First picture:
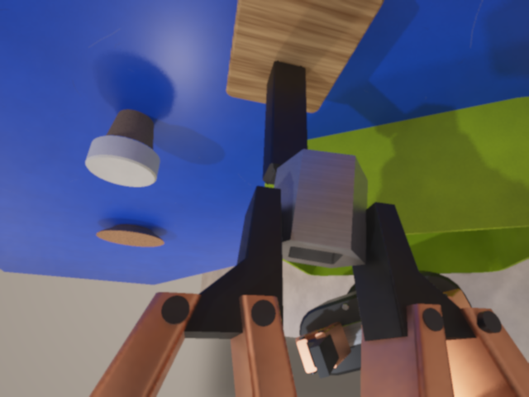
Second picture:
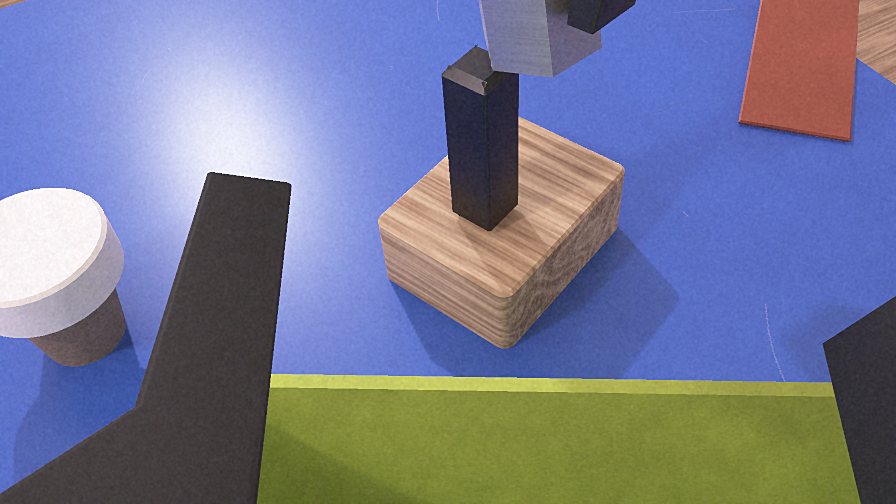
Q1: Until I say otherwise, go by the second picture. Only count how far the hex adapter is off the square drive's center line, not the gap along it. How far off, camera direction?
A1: 4.0 mm too far from the camera.
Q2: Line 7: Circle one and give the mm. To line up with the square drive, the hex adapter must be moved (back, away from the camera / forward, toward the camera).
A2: Forward, toward the camera, 4.0 mm
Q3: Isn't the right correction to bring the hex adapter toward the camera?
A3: Yes
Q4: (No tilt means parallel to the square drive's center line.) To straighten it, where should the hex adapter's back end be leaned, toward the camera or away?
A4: It should be leaned toward the camera.
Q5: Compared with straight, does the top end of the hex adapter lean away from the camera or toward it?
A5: away
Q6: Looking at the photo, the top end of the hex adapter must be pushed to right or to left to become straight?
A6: right
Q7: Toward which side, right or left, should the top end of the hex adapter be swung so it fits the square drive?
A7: right
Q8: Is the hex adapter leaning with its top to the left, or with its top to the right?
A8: Top to the left
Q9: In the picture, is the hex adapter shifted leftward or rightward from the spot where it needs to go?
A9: It's shifted rightward.
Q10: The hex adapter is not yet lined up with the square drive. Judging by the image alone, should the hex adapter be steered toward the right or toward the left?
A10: Toward the left
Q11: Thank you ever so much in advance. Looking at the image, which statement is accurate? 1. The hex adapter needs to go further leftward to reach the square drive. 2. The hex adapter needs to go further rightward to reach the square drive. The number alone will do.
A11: 1
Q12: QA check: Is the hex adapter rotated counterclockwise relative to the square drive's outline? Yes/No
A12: Yes
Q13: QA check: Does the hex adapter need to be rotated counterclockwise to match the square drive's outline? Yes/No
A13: No
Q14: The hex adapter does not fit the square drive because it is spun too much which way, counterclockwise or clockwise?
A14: counterclockwise
